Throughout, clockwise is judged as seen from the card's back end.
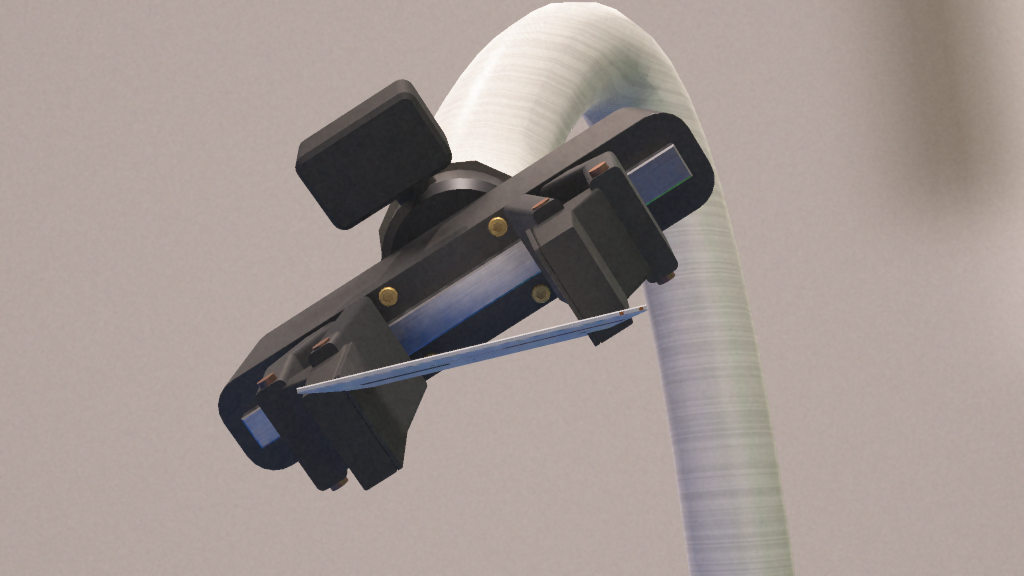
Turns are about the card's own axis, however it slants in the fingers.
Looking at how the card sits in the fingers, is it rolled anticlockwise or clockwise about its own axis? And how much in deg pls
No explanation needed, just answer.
19° anticlockwise
